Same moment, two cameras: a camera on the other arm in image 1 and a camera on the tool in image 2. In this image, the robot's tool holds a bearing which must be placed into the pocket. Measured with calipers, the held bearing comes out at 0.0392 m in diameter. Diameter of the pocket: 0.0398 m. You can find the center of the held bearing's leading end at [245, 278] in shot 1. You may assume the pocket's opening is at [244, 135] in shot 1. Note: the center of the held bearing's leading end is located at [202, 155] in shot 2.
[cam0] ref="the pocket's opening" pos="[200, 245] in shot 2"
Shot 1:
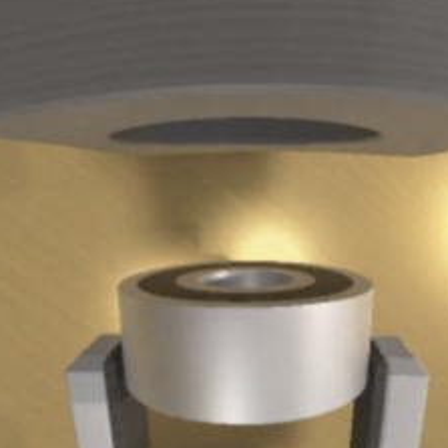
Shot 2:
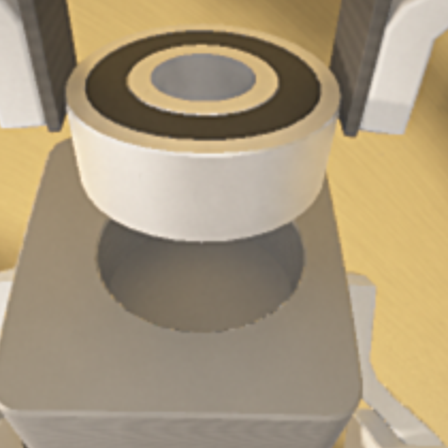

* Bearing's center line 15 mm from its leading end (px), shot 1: [246, 369]
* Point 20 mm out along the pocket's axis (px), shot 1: [245, 265]
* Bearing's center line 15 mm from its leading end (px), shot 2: [203, 77]
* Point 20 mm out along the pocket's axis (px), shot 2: [202, 164]
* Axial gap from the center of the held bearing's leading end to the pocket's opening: 22 mm
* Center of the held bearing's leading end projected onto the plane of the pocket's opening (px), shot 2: [200, 245]
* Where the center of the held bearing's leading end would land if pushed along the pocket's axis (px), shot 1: [244, 135]
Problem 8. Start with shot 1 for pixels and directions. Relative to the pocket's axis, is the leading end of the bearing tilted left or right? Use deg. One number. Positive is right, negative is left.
0
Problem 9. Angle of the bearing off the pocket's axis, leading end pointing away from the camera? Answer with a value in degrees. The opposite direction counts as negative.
0
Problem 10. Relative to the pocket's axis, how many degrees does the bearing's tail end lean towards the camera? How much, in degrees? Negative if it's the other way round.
0
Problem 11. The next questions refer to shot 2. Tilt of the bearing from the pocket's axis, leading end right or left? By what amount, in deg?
0°
